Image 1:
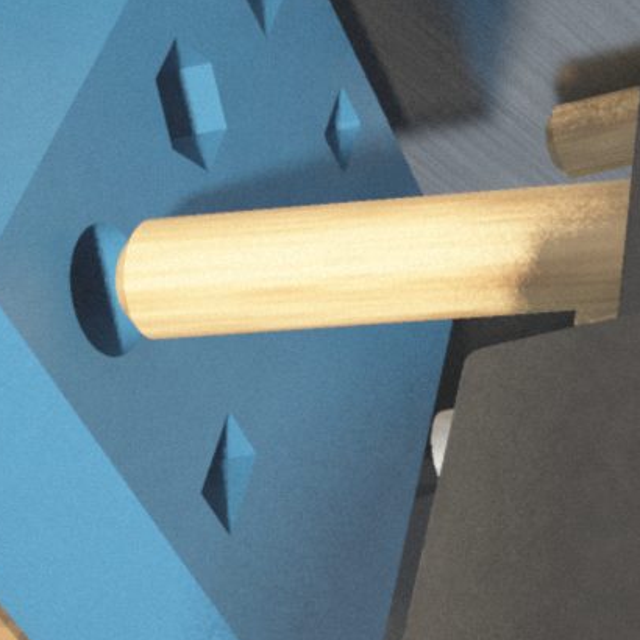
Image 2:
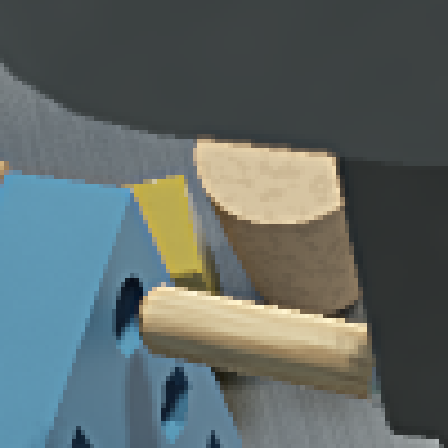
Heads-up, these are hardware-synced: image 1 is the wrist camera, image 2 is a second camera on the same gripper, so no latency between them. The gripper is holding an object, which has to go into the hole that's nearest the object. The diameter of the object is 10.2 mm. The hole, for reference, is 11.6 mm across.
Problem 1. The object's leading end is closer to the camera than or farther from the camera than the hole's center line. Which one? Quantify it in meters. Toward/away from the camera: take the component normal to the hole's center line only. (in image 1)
0.000 m
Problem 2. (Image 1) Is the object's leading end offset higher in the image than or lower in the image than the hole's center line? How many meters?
0.000 m
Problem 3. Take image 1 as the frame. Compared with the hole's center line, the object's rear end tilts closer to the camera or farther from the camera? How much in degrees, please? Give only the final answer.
farther, 0.8 degrees
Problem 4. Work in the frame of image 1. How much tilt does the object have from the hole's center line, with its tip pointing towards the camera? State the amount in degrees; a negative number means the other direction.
+0.8
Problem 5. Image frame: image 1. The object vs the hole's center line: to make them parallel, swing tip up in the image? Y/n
no
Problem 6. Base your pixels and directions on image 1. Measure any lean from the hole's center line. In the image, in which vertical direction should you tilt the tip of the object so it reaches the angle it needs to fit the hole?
Down
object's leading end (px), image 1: [136, 280]
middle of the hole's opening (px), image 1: [109, 289]
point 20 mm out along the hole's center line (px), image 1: [326, 250]
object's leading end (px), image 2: [148, 318]
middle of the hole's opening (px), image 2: [130, 315]
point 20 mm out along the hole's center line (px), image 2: [261, 335]
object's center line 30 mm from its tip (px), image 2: [339, 357]
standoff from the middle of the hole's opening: 0.003 m
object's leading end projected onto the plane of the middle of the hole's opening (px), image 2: [131, 315]
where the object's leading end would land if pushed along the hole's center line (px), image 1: [109, 285]
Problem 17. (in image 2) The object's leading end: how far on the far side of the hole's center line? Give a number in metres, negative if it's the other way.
0.000
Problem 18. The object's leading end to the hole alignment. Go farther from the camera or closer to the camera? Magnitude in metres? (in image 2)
0.000 m
